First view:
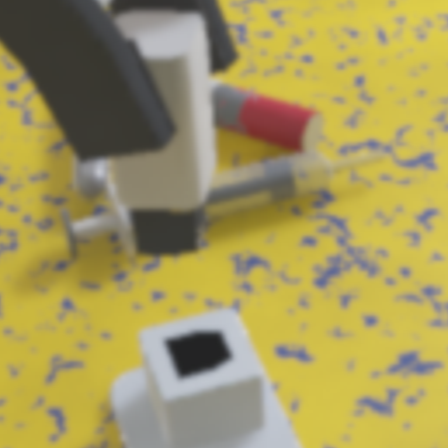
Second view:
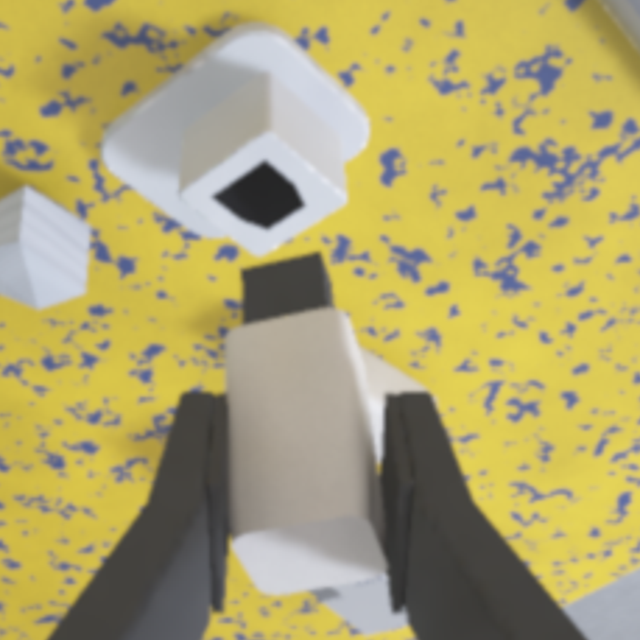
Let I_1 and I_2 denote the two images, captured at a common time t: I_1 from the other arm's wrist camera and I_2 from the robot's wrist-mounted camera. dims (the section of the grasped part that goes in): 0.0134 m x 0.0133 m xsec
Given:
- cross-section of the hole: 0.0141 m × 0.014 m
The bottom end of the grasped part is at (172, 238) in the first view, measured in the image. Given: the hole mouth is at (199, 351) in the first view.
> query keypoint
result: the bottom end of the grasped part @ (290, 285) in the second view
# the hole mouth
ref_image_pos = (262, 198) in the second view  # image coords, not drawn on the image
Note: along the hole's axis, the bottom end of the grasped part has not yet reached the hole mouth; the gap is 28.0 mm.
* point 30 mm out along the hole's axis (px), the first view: (188, 251)
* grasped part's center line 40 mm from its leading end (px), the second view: (306, 495)
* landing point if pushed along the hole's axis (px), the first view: (183, 331)
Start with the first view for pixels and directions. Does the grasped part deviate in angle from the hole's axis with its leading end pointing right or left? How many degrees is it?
right, 1 degree
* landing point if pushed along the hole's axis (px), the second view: (287, 173)
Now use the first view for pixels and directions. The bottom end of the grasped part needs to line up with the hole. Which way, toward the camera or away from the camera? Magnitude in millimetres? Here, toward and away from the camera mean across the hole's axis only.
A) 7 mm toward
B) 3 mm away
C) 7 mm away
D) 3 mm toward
A
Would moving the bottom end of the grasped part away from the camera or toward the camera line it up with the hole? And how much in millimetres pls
toward, 7 mm
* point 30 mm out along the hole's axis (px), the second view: (262, 319)
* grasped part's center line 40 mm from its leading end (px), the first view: (155, 76)
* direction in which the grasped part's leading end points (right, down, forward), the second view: [-0.05, -0.72, 0.70]
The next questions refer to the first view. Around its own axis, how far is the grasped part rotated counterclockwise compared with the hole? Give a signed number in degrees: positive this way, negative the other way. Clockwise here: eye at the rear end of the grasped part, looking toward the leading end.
-26
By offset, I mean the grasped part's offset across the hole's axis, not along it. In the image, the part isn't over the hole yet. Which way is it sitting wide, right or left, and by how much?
Left, 3 mm
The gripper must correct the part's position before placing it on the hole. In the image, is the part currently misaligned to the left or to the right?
To the left
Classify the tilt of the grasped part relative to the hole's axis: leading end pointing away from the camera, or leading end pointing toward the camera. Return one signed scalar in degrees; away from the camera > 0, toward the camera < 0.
-3
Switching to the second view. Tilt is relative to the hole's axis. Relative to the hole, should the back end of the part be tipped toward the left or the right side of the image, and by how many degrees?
Toward the left side, 2 degrees
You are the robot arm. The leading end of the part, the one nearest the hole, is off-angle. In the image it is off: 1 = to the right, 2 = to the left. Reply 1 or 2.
2
